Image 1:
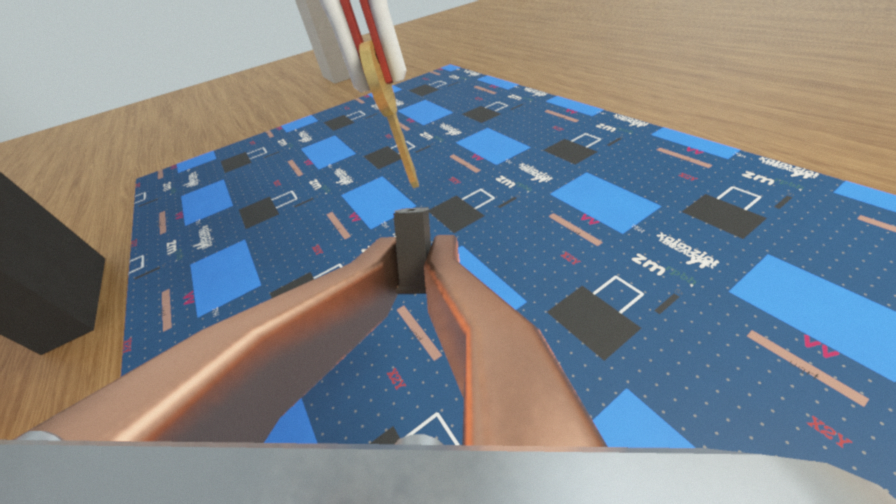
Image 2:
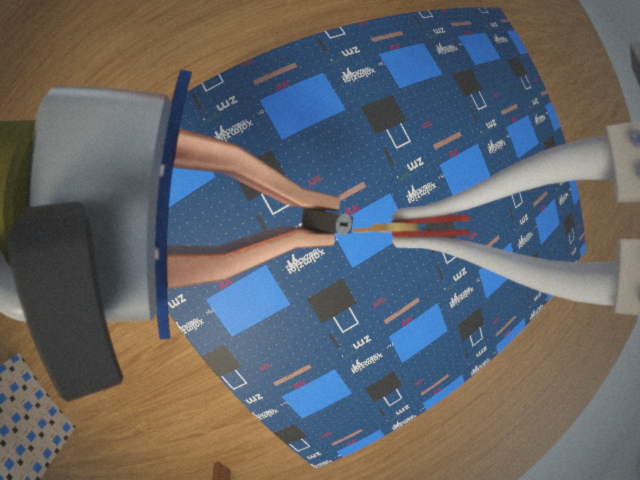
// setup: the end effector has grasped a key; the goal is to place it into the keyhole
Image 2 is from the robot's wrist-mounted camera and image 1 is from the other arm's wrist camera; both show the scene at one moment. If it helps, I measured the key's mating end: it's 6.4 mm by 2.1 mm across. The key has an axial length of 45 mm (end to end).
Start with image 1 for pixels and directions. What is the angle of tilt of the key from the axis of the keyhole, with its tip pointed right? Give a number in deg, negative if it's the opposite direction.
14

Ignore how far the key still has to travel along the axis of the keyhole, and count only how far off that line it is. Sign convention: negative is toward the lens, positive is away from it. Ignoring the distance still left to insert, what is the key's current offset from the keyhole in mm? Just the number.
1.2

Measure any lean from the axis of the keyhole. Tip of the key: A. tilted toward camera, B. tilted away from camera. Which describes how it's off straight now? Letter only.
B

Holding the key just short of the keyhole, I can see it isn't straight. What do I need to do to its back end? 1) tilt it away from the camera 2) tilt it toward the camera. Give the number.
1

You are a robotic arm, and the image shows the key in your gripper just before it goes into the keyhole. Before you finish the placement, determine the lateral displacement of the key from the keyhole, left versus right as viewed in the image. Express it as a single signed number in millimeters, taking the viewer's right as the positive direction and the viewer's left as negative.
+2.2 mm

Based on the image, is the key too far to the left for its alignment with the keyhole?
No
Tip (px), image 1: (416, 186)
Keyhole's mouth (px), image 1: (411, 210)
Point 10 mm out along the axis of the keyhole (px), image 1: (409, 181)
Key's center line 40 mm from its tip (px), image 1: (372, 60)
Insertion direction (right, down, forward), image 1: [0.05, 0.97, 0.24]
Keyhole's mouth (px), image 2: (343, 224)
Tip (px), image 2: (355, 230)
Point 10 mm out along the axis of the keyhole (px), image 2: (356, 227)
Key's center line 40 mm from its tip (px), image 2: (403, 227)
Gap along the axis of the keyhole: 8.0 mm
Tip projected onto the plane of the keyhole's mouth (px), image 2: (345, 228)
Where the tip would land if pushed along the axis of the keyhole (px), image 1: (417, 209)

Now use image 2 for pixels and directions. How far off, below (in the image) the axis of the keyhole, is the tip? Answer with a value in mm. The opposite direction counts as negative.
1.7
